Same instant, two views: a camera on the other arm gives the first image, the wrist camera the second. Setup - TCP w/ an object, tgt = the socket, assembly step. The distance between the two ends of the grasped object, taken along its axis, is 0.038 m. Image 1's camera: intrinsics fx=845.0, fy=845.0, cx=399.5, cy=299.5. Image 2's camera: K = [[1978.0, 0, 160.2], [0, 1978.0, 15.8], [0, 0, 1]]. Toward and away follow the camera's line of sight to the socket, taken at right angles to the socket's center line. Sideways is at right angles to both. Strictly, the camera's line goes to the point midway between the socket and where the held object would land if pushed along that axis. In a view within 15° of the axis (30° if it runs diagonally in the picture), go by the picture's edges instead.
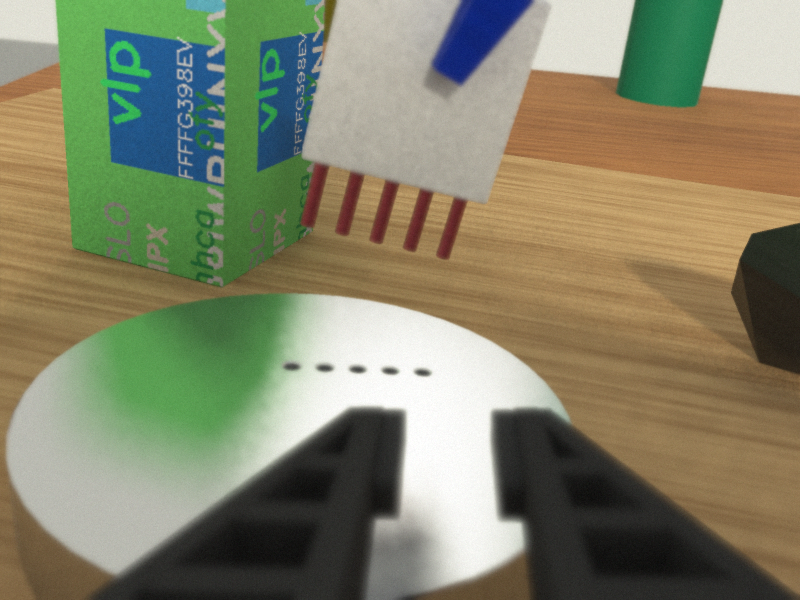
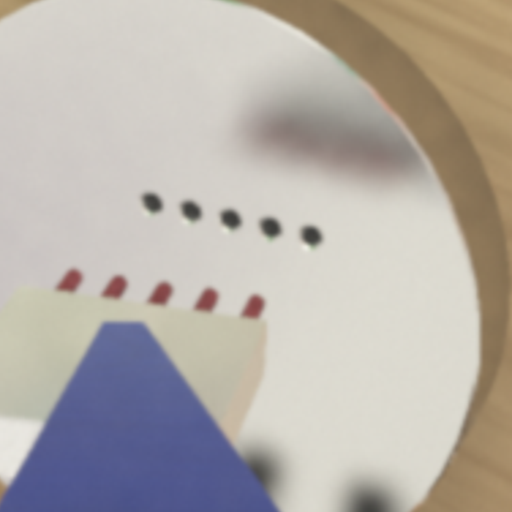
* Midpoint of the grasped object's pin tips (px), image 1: (375, 241)
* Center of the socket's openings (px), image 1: (357, 368)
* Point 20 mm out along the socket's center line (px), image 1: (367, 248)
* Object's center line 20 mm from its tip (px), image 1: (413, 107)
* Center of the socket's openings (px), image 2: (229, 220)
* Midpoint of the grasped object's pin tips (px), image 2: (164, 289)
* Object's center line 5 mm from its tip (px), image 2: (153, 308)
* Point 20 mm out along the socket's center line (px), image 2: (160, 283)
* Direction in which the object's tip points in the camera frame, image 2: [0.24, -0.27, 0.93]
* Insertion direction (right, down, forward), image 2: [0.41, -0.26, 0.88]
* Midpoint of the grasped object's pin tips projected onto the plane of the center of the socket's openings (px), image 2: (238, 221)
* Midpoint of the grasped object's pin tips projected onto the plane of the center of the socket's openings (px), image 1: (364, 368)

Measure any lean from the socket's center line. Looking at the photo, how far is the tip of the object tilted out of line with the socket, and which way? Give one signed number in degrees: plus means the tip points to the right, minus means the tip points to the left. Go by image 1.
-10°

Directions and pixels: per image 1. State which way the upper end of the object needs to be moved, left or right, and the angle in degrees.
Left, 10 degrees

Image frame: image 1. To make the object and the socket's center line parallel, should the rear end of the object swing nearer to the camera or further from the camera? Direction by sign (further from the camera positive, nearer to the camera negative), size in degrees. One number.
-1
